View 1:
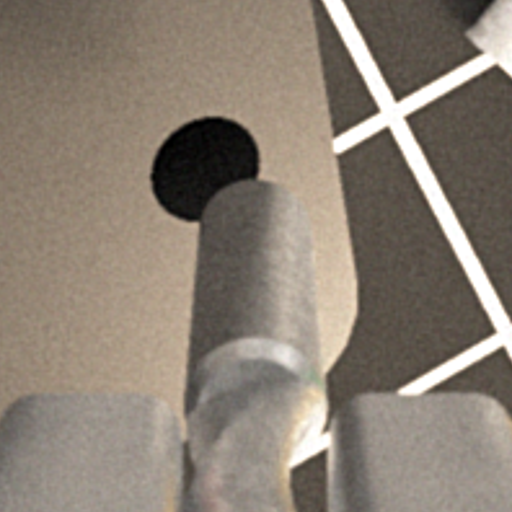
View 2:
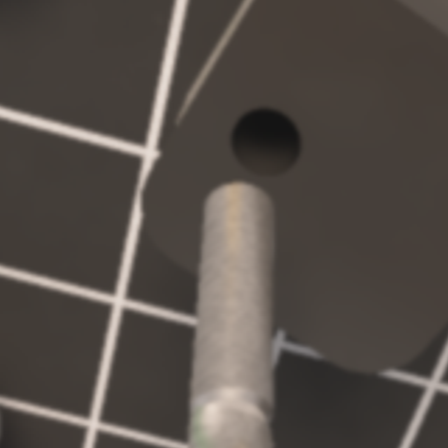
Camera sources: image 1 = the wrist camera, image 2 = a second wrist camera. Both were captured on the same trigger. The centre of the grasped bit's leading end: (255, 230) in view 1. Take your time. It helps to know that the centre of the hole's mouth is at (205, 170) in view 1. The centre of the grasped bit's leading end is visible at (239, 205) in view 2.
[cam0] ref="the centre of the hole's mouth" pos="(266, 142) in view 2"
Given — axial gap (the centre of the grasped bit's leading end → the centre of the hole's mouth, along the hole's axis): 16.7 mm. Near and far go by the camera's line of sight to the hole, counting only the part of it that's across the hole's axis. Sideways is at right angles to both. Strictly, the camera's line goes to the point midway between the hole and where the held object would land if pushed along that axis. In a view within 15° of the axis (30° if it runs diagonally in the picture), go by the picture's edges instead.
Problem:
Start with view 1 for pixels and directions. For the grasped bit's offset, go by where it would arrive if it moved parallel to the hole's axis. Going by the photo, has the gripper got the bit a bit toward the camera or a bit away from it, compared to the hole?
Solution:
A bit toward the camera, 2.8 mm.

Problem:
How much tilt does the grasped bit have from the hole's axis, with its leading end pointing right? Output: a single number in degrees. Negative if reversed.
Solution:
12

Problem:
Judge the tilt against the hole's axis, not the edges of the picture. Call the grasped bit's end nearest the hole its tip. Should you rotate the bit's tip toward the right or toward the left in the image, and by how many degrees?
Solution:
Toward the left, 12°

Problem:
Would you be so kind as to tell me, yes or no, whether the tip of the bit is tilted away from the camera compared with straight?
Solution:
Yes

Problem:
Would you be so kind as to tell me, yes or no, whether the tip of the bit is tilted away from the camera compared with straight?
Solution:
Yes
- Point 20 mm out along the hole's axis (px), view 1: (285, 273)
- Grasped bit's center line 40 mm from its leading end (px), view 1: (255, 453)
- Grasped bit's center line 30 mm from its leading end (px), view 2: (232, 388)
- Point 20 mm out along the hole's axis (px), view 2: (238, 195)
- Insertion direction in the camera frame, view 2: [0.18, -0.50, 0.85]
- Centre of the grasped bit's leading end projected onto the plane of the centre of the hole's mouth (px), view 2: (262, 160)
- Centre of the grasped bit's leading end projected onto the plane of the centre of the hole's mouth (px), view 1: (190, 147)
